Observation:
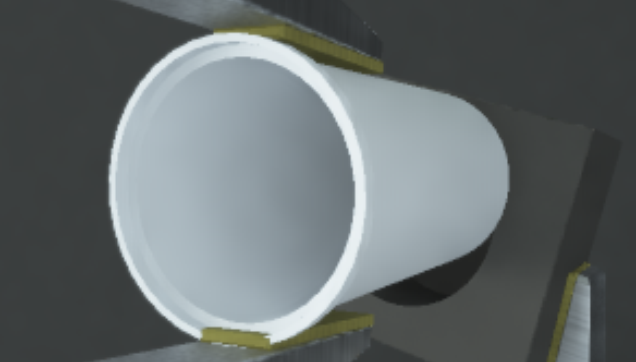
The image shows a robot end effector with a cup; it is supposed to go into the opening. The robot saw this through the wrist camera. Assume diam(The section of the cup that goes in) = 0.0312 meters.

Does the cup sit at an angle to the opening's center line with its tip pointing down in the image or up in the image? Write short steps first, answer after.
Tip at (428, 177)
50 mm back along its center line: (259, 189)
If it were straight, that would be at (256, 157)
The difference has a component of 31.5 px down in the image
At about 8.05 px/mm, that's 31.5 / 8.05 = 3.9 mm
Its back end leans asin(3.9 / 50) = 4° that way, so its tip points up in the image
Final answer: up

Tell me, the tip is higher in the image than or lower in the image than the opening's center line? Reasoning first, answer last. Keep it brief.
Tip at (428, 177), opening at (409, 214)
Gap along the axis ≈ 1.8 mm
Pushed straight in, it lands at (432, 178)
Its miss has a component of 37.8 px up in the image
Scale that way ≈ 5.38 px/mm
Offset = 37.8 / 5.38 = 7.0 mm
Final answer: higher

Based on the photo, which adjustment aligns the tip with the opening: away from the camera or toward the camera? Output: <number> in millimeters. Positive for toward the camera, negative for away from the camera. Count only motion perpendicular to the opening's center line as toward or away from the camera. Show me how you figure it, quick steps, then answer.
Tip at (428, 177), opening at (409, 214)
Gap along the axis ≈ 1.8 mm
Pushed straight in, it lands at (432, 178)
Its miss has a component of 21.3 px toward the camera
Scale that way ≈ 4.83 px/mm
Offset = 21.3 / 4.83 = 4.4 mm
Final answer: -4.4

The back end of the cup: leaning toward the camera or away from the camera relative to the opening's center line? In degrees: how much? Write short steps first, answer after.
Tip at (428, 177)
50 mm back along its center line: (259, 189)
If it were straight, that would be at (256, 157)
The difference has a component of 4.7 px toward the camera
At about 6.57 px/mm, that's 4.7 / 6.57 = 0.7 mm
Its back end leans asin(0.7 / 50) = 1° that way, so its tip points away from the camera
Final answer: 1° toward
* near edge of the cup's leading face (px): (509, 182)
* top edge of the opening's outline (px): (414, 123)
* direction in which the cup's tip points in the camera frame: [0.38, -0.05, 0.92]
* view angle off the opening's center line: 27°
